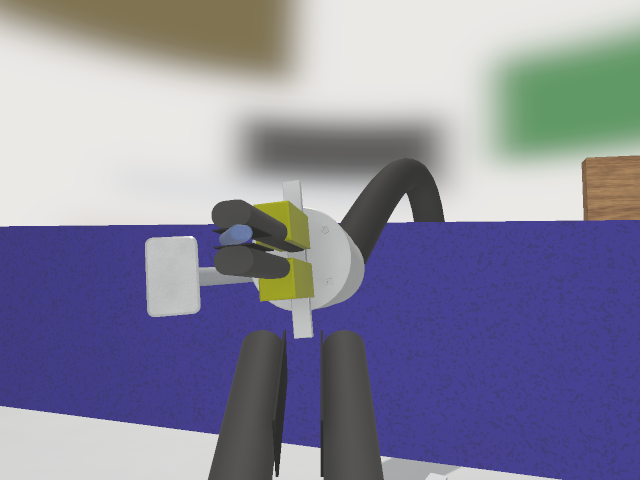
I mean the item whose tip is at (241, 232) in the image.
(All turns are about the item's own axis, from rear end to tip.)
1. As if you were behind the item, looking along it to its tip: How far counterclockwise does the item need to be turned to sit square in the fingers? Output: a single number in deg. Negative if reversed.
-6
